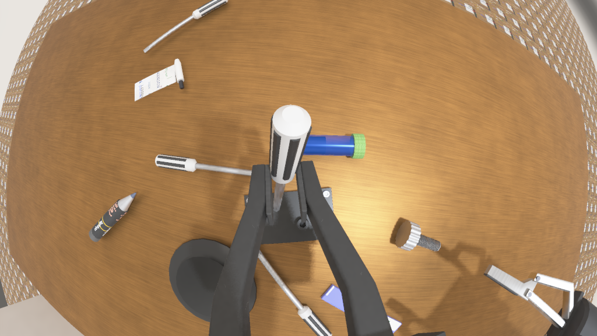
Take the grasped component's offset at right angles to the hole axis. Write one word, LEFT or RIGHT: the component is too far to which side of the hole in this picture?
LEFT
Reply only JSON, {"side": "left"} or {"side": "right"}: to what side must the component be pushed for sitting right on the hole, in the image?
{"side": "right"}
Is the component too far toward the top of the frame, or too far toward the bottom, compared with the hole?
Too far toward the top
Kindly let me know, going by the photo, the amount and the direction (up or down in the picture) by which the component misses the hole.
Up, 15 mm
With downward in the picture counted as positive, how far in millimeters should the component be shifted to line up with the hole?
+15 mm
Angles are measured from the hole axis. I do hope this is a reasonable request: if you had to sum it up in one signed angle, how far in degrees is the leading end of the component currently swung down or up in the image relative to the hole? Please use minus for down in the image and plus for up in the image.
-19°
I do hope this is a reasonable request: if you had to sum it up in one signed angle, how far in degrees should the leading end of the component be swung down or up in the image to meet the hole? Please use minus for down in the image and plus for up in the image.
+19°
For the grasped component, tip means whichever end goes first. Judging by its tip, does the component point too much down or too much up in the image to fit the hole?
down
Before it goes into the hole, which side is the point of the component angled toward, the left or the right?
It's angled toward the left.
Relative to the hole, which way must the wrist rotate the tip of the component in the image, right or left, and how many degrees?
Right, 8 degrees
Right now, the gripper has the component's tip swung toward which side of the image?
Left
